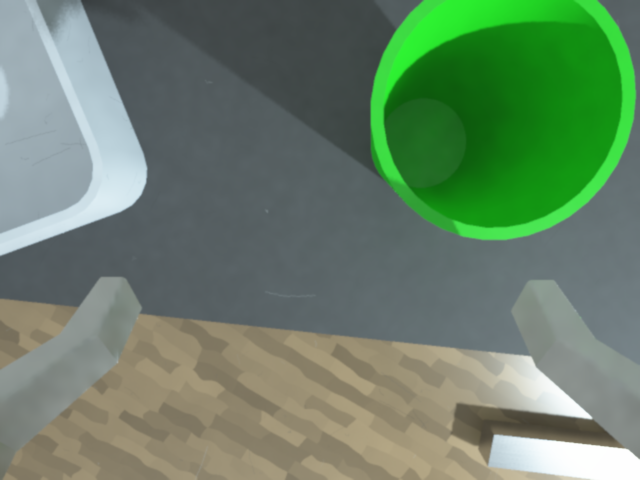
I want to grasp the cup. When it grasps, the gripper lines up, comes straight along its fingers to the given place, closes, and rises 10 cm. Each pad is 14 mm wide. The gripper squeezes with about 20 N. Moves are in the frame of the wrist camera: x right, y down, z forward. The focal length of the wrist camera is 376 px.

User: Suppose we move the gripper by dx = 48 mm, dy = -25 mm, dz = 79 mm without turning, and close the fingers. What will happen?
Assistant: The fingers miss it, and close on air.

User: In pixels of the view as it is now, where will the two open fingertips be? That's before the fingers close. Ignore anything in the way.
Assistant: (314, 218) and (531, 219)

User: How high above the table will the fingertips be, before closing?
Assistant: 22 mm

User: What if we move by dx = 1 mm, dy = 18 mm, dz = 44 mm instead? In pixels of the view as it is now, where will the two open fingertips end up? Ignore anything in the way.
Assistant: (194, 324) and (461, 326)

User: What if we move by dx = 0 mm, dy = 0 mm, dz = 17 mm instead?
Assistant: (160, 286) and (490, 288)

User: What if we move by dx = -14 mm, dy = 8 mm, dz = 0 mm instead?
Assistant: (81, 322) and (464, 326)

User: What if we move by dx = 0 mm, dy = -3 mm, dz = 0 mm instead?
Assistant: (134, 281) and (518, 284)
